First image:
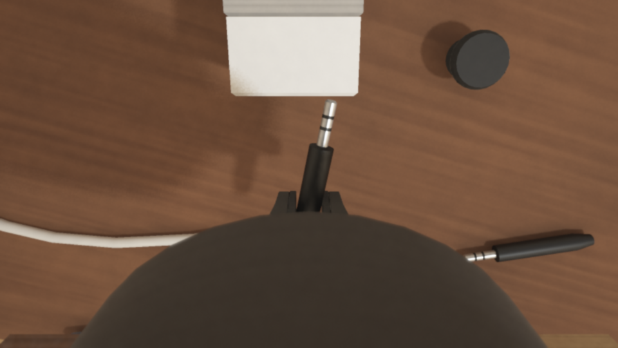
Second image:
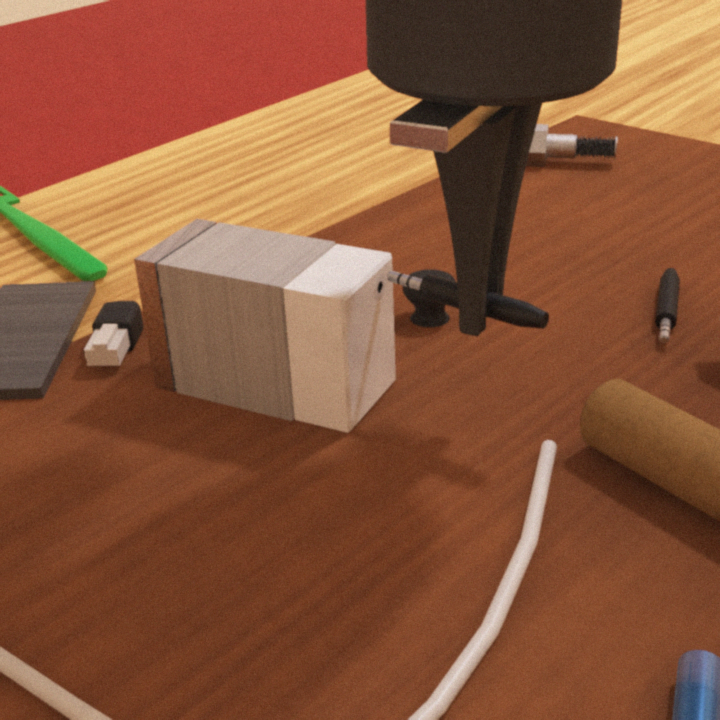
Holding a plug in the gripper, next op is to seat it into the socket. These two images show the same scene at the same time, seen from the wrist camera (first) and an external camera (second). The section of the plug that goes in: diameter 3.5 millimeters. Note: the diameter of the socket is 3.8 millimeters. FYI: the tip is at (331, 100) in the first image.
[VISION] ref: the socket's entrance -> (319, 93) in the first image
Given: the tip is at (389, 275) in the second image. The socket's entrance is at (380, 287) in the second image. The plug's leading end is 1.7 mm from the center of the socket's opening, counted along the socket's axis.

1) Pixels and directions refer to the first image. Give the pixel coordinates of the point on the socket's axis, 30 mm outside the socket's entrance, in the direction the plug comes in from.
(318, 189)
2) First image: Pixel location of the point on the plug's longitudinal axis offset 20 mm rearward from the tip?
(317, 165)
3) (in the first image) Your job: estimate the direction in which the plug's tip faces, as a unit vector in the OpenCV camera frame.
[0.19, -0.93, -0.32]
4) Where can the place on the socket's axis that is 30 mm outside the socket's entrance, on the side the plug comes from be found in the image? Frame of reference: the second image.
(469, 303)
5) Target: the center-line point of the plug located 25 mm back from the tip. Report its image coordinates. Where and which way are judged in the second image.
(456, 295)
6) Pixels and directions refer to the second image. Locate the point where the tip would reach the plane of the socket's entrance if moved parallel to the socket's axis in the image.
(384, 274)
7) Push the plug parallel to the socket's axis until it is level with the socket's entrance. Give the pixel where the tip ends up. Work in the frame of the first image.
(331, 94)
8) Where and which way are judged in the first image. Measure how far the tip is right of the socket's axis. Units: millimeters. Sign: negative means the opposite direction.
+3.5
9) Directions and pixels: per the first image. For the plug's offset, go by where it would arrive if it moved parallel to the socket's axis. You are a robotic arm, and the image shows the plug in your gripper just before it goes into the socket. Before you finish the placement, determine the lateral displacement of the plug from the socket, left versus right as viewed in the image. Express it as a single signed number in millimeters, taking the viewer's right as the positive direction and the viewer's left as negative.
+3.5 mm
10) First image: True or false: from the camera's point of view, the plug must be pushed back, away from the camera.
True
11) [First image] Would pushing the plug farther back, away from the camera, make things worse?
No
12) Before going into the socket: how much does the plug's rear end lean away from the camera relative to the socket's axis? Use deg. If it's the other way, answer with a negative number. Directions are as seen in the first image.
-1
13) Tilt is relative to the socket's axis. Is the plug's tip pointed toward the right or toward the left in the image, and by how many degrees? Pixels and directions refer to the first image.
Toward the right, 11°
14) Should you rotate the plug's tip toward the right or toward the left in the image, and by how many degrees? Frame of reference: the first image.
Toward the left, 11°
